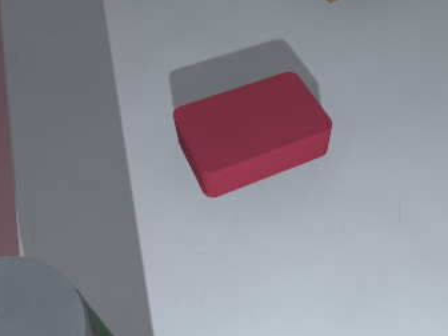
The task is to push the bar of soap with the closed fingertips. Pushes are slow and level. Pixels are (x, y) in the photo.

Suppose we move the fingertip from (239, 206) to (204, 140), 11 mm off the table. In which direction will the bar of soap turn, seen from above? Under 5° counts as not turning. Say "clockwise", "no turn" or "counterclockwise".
clockwise

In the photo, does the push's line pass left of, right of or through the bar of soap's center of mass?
Left of it

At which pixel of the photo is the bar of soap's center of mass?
(252, 131)
